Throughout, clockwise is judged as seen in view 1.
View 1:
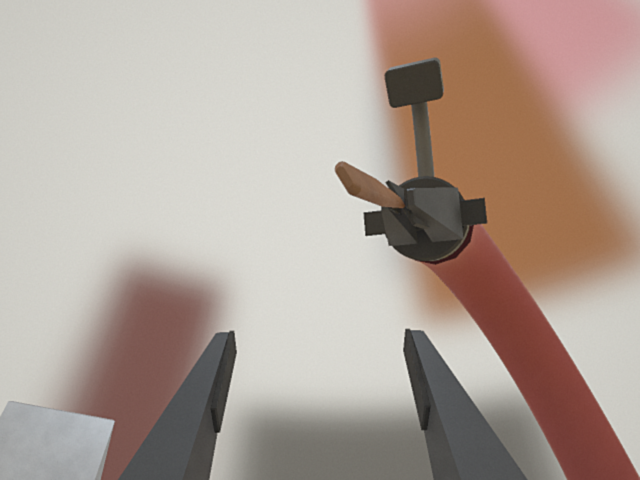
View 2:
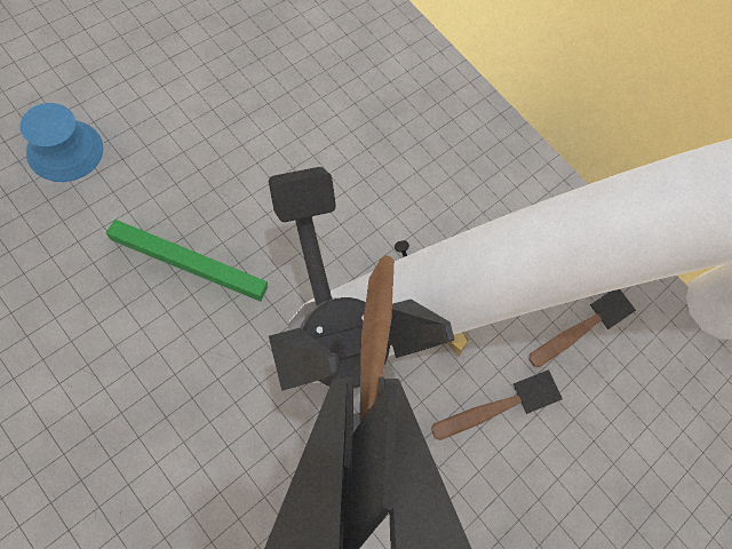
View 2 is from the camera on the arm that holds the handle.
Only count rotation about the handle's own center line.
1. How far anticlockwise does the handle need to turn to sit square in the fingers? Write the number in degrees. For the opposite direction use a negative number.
-27
